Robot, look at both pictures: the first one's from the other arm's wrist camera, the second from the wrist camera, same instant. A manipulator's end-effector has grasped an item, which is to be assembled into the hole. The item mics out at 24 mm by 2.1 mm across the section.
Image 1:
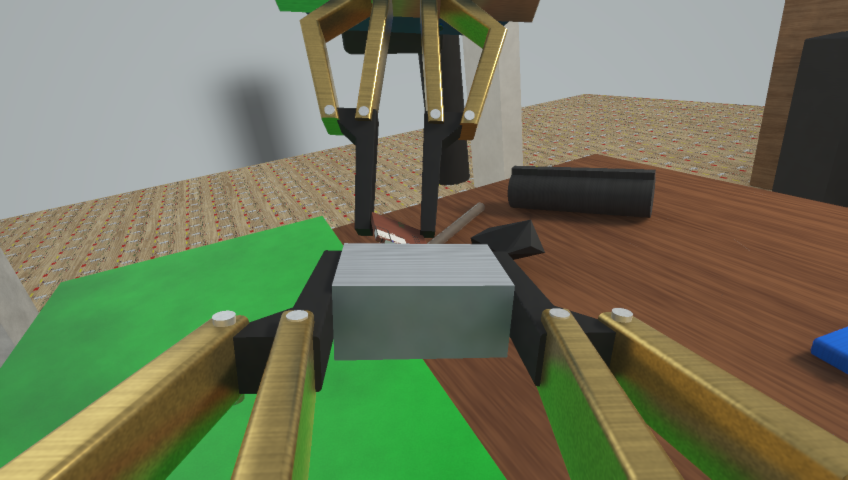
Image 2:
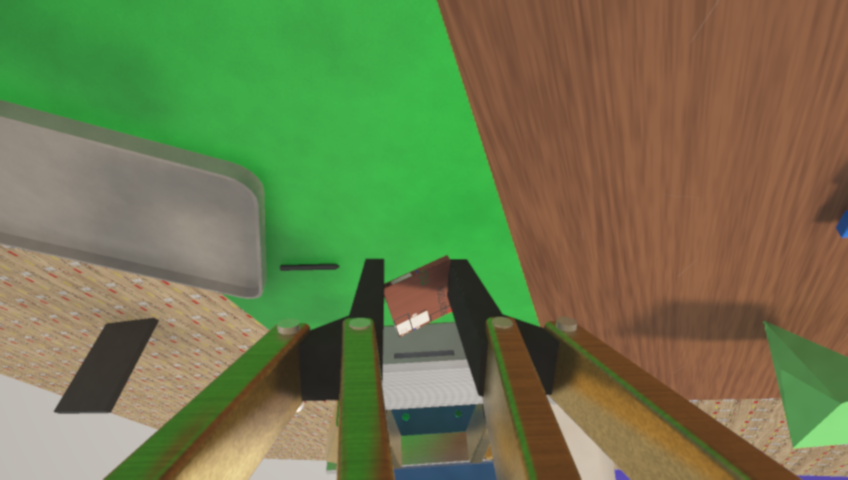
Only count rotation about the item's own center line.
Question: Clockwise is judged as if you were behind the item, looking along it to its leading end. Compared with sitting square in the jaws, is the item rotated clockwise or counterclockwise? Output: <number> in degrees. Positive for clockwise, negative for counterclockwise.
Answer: -23
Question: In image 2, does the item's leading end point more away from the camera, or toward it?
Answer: Away
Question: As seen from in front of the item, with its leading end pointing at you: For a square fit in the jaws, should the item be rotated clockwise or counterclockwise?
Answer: Counterclockwise
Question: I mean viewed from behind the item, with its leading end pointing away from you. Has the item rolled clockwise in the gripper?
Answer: No
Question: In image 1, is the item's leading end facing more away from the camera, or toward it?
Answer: Toward
